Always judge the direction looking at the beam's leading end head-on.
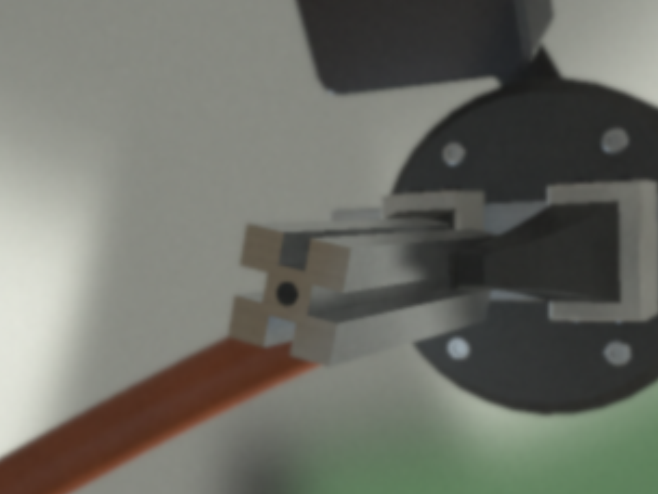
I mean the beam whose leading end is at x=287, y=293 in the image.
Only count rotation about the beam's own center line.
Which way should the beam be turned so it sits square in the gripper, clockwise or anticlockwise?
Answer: anticlockwise
